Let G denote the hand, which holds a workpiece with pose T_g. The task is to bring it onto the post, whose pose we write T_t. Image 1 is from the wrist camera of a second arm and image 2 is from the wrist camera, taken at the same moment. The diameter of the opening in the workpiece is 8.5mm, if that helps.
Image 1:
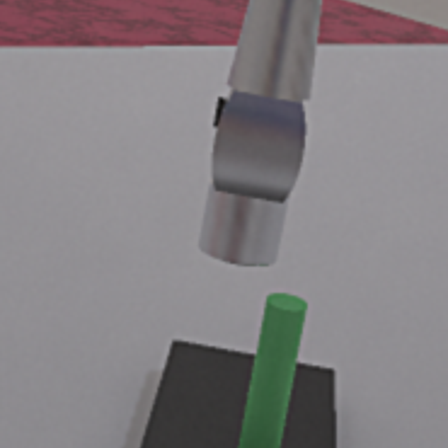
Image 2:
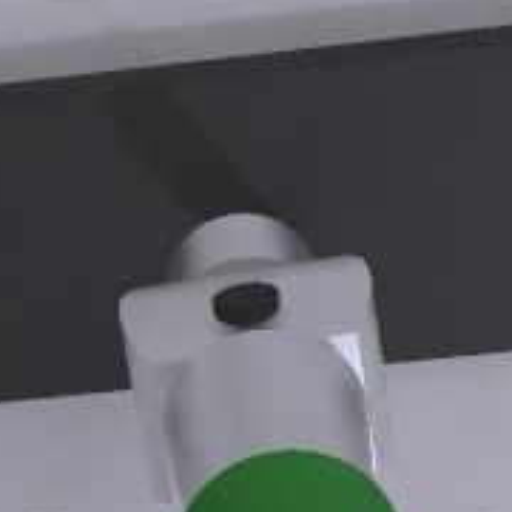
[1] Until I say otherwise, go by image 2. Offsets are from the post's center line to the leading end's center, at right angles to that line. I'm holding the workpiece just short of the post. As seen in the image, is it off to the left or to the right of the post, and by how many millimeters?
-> To the left, 2.4 mm
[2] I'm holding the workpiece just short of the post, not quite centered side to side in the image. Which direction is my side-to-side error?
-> Leftward.
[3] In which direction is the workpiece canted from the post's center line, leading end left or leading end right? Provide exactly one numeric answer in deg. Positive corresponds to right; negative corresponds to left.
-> -6
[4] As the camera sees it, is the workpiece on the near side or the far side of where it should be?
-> the near side
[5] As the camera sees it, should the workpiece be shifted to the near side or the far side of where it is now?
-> the far side
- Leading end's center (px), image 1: [237, 253]
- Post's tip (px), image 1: [287, 301]
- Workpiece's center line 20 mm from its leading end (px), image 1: [256, 152]
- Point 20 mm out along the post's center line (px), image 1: [305, 204]
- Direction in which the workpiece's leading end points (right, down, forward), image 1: [-0.17, 0.96, 0.24]
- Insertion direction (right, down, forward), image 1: [-0.14, 0.93, 0.32]
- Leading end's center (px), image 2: [242, 286]
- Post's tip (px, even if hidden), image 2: [259, 359]
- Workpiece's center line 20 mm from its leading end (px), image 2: [255, 364]
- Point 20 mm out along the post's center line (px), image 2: [253, 439]
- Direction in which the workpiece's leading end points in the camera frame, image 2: [-0.04, -0.23, 0.97]
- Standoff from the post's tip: 7.9 mm
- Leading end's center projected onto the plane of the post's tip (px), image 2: [244, 260]
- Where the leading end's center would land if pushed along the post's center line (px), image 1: [230, 291]
